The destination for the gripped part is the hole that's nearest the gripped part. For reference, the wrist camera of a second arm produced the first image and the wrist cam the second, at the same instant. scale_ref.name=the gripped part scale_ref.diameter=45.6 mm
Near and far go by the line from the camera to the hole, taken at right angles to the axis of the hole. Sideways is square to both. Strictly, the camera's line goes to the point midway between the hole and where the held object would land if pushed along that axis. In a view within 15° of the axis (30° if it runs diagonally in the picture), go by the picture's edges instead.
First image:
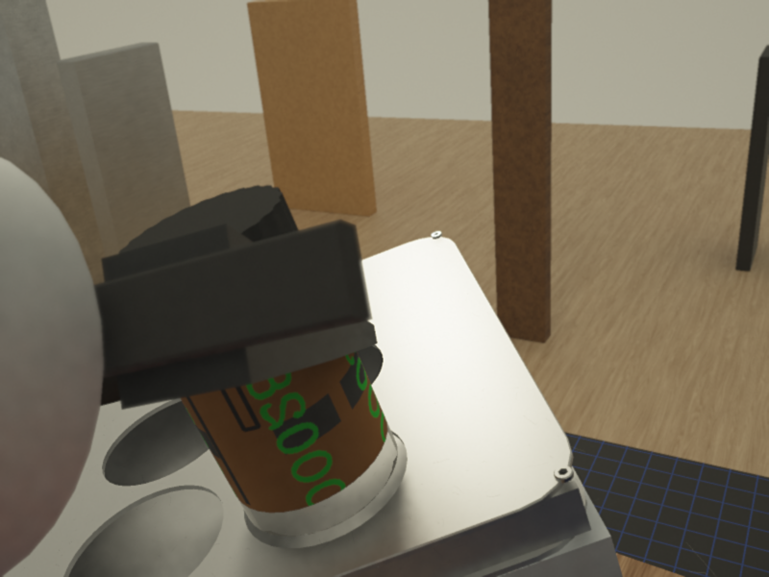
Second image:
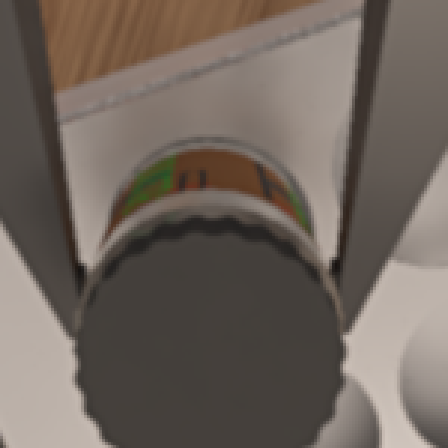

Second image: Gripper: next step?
It's lined up and straight, so push it straight in.
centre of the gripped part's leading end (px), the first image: (323, 478)
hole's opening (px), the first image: (324, 480)
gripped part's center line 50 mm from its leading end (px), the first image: (250, 333)
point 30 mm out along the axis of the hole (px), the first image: (284, 397)
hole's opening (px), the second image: (210, 242)
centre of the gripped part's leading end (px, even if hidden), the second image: (207, 238)
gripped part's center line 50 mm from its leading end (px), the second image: (209, 305)
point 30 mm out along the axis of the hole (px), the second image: (211, 279)
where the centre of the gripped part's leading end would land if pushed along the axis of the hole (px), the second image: (207, 237)
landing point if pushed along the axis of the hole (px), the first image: (325, 483)

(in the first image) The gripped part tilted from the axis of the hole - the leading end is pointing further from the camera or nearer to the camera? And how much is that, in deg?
nearer, 0.2 deg

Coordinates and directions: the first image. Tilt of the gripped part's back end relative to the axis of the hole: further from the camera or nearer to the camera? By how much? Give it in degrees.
further, 0.2 deg
